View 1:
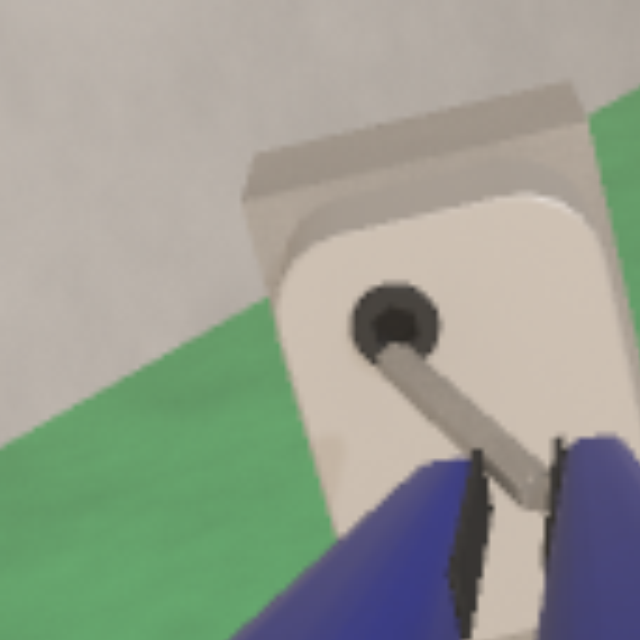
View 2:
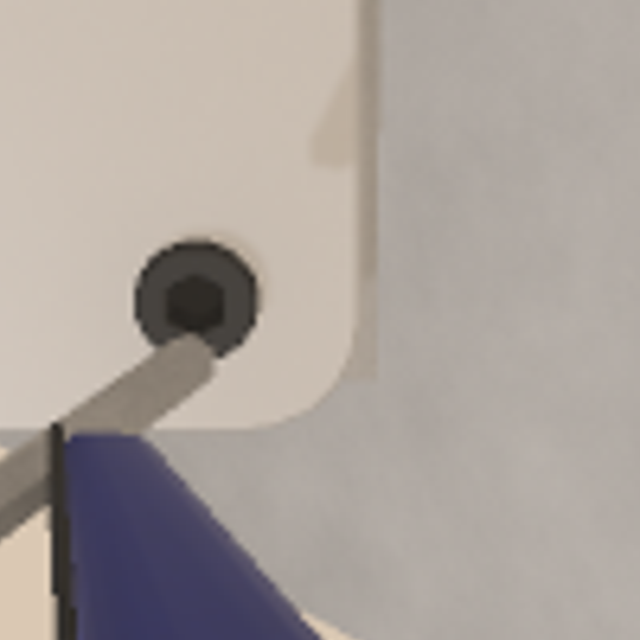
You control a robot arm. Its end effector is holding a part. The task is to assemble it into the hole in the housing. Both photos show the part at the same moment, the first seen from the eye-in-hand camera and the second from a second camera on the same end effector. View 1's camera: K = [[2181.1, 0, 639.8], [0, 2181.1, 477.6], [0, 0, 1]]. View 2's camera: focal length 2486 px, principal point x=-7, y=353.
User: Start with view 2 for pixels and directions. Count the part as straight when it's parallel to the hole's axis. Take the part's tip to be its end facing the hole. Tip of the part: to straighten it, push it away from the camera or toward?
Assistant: Toward
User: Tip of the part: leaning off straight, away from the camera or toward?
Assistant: Away
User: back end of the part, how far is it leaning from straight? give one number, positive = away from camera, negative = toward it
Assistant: -3°
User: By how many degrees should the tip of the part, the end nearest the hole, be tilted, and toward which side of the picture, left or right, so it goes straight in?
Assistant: 18° to the left
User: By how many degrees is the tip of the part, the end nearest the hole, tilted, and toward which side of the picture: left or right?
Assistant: 18° to the right
